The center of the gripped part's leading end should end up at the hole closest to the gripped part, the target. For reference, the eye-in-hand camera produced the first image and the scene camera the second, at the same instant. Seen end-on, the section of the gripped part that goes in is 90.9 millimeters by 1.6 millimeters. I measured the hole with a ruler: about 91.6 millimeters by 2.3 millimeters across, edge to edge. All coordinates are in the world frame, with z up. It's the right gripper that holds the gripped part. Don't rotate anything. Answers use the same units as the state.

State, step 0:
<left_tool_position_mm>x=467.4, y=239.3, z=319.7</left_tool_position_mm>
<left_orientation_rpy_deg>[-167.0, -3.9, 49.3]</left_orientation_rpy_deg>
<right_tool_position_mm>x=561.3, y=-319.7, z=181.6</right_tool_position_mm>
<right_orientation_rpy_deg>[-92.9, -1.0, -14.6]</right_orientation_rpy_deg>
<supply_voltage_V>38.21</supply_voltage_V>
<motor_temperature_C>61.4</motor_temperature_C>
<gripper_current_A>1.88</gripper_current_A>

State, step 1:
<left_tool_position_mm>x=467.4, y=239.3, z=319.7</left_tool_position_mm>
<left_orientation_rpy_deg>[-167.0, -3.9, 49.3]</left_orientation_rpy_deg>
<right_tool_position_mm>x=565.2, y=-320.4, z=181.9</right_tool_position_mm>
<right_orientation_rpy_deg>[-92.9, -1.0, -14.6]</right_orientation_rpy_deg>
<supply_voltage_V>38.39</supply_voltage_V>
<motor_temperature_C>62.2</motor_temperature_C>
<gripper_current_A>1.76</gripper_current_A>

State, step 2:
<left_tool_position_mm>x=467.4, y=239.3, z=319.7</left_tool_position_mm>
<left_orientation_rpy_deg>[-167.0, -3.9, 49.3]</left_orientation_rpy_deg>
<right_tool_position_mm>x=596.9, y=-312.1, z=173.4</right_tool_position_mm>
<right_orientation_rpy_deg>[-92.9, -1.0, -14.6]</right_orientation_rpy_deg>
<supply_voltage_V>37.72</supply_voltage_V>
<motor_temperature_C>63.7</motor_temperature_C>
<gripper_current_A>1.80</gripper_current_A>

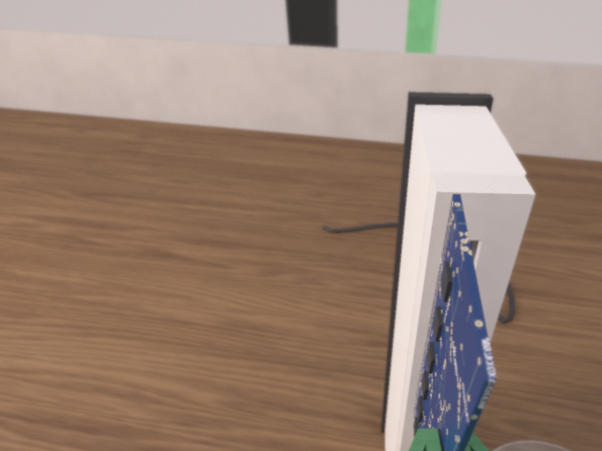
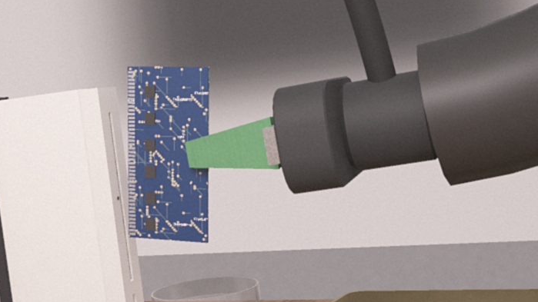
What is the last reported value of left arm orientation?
[-167.0, -3.9, 49.3]

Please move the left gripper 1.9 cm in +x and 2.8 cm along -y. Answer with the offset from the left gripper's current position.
x=19.0, y=-28.0, z=0.0
